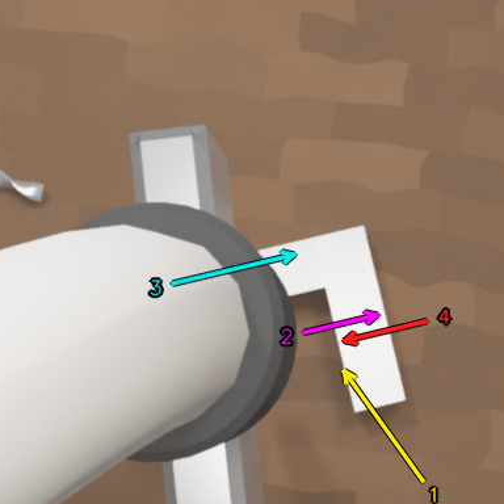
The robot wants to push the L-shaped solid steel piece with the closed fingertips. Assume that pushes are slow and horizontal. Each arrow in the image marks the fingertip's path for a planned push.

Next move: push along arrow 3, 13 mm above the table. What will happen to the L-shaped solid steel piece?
It slides, and turns clockwise by about 20° (seen from above).
